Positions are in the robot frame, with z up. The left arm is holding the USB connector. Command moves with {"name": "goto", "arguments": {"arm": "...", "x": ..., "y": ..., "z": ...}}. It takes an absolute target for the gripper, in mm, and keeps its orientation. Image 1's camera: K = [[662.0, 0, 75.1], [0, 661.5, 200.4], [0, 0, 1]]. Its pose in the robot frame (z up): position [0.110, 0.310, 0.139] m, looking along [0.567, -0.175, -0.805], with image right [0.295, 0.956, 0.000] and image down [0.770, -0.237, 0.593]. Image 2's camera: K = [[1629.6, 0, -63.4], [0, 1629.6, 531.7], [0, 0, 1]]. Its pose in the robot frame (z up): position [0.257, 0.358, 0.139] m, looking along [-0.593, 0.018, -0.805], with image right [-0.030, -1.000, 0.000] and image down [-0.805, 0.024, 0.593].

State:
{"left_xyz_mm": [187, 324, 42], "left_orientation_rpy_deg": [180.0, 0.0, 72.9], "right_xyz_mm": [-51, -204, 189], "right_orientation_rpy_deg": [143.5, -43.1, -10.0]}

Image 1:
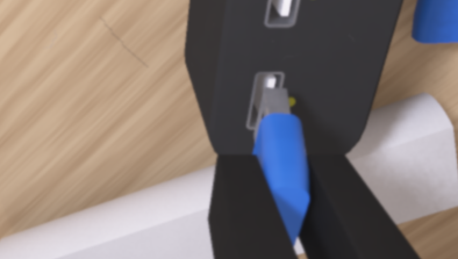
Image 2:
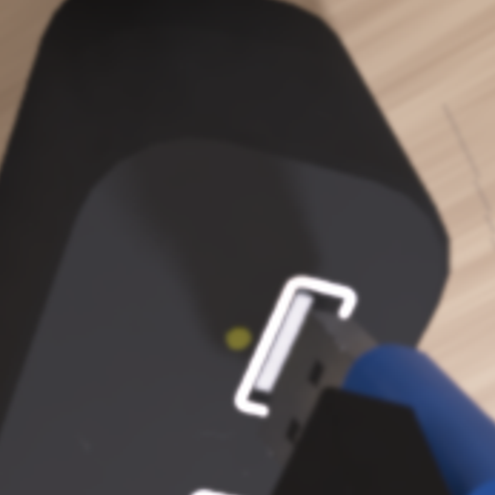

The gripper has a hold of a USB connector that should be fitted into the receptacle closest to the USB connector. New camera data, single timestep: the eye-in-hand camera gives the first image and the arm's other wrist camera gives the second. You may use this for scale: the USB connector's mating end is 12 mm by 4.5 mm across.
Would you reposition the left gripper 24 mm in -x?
{"name": "goto", "arguments": {"arm": "left", "x": 163, "y": 324, "z": 42}}
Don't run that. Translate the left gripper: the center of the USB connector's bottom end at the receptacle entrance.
{"name": "goto", "arguments": {"arm": "left", "x": 187, "y": 324, "z": 38}}
